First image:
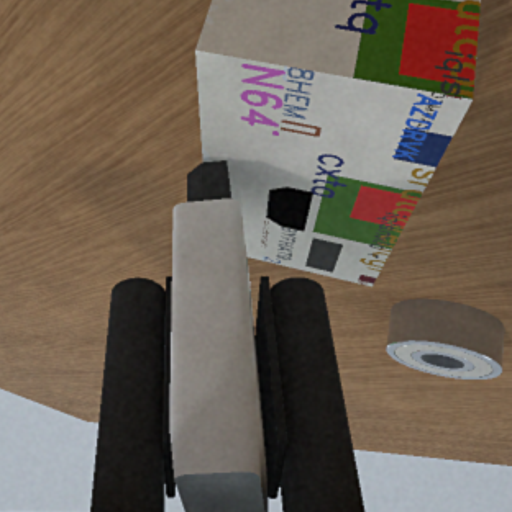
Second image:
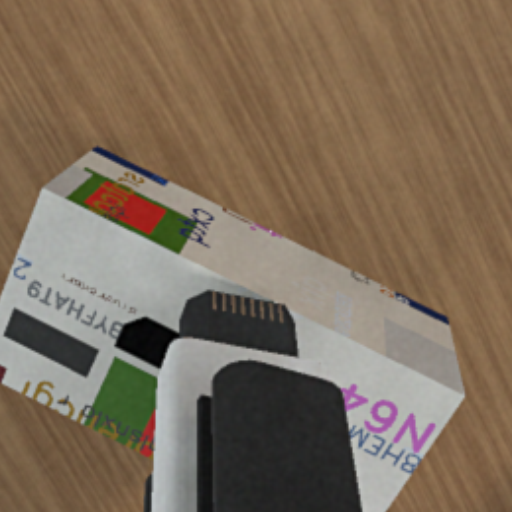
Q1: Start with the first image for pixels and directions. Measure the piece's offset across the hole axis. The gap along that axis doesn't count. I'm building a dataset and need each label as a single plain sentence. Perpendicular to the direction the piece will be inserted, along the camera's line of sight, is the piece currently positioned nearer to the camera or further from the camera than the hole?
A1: It is positioned nearer to the camera.

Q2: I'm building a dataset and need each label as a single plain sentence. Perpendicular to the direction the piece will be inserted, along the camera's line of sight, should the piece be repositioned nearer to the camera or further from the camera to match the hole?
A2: It should be repositioned further from the camera.

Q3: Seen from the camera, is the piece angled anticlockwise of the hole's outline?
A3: Yes

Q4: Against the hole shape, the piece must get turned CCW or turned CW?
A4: CW

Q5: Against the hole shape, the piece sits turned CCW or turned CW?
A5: CCW

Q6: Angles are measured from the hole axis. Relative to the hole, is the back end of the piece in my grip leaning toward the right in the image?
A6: Yes

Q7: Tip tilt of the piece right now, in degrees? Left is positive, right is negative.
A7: +14°

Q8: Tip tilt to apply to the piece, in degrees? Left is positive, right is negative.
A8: -14°

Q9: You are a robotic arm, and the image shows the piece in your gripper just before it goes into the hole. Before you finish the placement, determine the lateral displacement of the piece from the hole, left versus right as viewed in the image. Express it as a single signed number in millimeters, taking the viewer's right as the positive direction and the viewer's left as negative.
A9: -13.9 mm

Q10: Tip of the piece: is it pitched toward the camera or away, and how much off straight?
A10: Away, 20°

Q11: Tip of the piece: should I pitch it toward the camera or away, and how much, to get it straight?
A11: Toward, 20°

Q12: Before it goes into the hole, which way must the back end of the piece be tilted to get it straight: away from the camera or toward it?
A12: The back end must be tilted 20° away from the camera.
